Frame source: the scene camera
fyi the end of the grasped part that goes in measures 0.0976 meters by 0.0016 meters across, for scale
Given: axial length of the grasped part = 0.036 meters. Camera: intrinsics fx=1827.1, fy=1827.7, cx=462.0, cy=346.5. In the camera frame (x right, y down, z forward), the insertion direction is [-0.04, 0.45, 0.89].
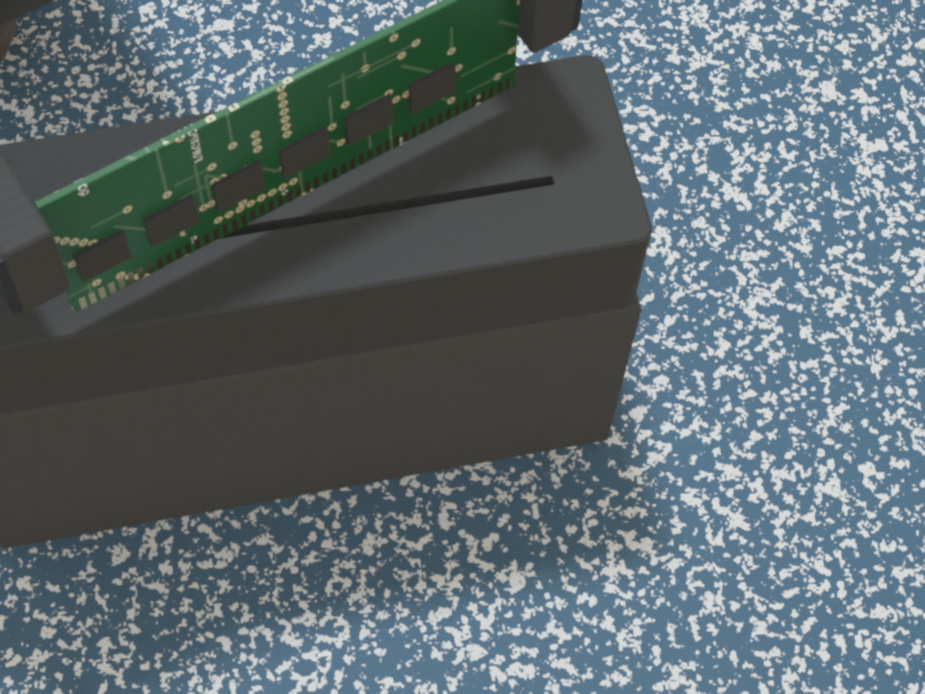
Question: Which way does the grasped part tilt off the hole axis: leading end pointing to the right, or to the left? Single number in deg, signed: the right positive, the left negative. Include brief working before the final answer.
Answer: Leading end at [300, 193]
30 mm back along its center line: [289, 99]
If it were straight, that would be at [293, 104]
The difference has a component of 4.0 px to the left
At about 5.63 px/mm, that's 4.0 / 5.63 = 0.7 mm
Its top leans asin(0.7 / 30) = 1° that way, so its leading end points to the right
Answer: 1

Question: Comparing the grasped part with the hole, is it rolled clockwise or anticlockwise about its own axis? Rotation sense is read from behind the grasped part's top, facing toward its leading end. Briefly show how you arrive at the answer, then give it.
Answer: Across its leading end, its midline runs from [85, 304] to [501, 89]
Matched to the hole, that would run from [60, 234] to [534, 153]
So it's rolled about 21° anticlockwise
Answer: Anticlockwise

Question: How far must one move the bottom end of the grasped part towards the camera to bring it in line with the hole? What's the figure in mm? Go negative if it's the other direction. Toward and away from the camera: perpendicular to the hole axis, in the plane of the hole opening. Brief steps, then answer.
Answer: Leading end at [300, 193], hole at [309, 219]
Gap along the axis ≈ 6.2 mm
Pushed straight in, it lands at [302, 209]
Its miss has a component of 10.2 px further from the camera
Scale that way ≈ 4.39 px/mm
Offset = 10.2 / 4.39 = 2.3 mm
Answer: 2.3

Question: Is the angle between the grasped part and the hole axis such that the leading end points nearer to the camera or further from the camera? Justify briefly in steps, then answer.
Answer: Leading end at [300, 193]
30 mm back along its center line: [289, 99]
If it were straight, that would be at [293, 104]
The difference has a component of 4.8 px further from the camera
At about 4.66 px/mm, that's 4.8 / 4.66 = 1.0 mm
Its top leans asin(1.0 / 30) = 2° that way, so its leading end points nearer to the camera
Answer: Nearer

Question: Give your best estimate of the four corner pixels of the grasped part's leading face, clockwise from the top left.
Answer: [83, 301], [499, 86], [504, 92], [87, 307]

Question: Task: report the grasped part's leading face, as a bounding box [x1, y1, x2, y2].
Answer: [83, 86, 504, 307]

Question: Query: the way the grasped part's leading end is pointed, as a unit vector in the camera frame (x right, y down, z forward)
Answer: [-0.01, 0.48, 0.88]
